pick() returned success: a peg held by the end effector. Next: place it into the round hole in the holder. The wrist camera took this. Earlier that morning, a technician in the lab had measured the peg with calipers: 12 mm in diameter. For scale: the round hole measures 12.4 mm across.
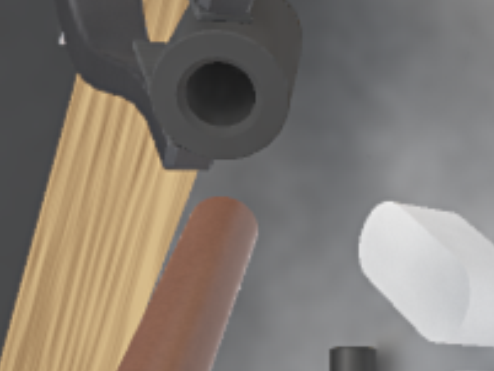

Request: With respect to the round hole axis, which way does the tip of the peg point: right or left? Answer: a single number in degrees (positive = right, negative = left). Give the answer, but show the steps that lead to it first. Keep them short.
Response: Tip at [224, 224]
30 mm back along its center line: [184, 323]
If it were straight, that would be at [197, 323]
The difference has a component of 12.4 px left
At about 6.79 px/mm, that's 12.4 / 6.79 = 1.8 mm
Its rear end leans asin(1.8 / 30) = 3° that way, so its tip points right
Answer: 3
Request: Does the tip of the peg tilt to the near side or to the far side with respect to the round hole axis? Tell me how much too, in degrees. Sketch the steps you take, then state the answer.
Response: Tip at [224, 224]
30 mm back along its center line: [184, 323]
If it were straight, that would be at [197, 323]
The difference has a component of 3.9 px to the far side
At about 5.55 px/mm, that's 3.9 / 5.55 = 0.7 mm
Its rear end leans asin(0.7 / 30) = 1° that way, so its tip points to the near side
Answer: near side, 1°
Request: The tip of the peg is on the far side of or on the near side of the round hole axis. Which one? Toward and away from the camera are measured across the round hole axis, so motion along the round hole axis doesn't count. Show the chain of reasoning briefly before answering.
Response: Tip at [224, 224], round hole at [219, 97]
Gap along the axis ≈ 11.5 mm
Pushed straight in, it lands at [233, 193]
Its miss has a component of 86.9 px to the far side
Scale that way ≈ 5.01 px/mm
Offset = 86.9 / 5.01 = 17.3 mm
Answer: far side
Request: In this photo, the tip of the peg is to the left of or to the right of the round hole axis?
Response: right
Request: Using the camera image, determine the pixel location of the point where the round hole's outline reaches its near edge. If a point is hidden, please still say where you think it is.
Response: [229, 66]
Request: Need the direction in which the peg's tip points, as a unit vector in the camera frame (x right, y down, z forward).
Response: [0.08, -0.45, 0.89]
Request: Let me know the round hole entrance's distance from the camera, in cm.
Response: 19.0 cm
